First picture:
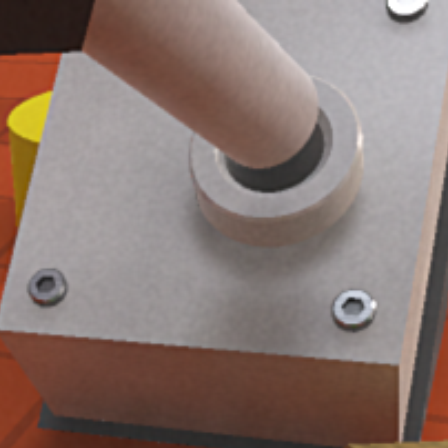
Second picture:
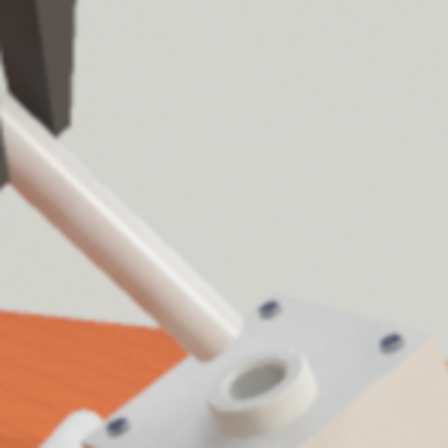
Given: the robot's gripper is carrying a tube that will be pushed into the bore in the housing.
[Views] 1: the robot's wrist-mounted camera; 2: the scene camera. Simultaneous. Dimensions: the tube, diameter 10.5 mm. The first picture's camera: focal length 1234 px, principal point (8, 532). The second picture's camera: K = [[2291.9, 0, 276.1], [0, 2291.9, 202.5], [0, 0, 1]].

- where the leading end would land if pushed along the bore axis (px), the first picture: (276, 176)
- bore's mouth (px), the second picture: (254, 378)
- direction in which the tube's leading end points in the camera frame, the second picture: [0.65, 0.65, 0.39]
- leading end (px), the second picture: (219, 339)

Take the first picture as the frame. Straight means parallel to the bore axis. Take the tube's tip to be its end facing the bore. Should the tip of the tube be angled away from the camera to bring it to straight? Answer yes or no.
no

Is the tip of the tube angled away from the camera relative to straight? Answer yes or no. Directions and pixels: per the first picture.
yes
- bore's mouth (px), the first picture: (272, 144)
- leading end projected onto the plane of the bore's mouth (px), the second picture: (242, 392)
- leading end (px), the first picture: (266, 114)

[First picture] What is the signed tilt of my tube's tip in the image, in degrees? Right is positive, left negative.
16°
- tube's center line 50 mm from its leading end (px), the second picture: (12, 144)

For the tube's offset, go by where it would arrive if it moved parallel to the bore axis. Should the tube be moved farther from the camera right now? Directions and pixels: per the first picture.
Yes
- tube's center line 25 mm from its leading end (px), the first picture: (163, 26)
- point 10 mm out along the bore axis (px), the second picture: (234, 331)
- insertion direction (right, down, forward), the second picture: [0.34, 0.84, 0.42]

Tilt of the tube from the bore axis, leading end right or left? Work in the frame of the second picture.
right
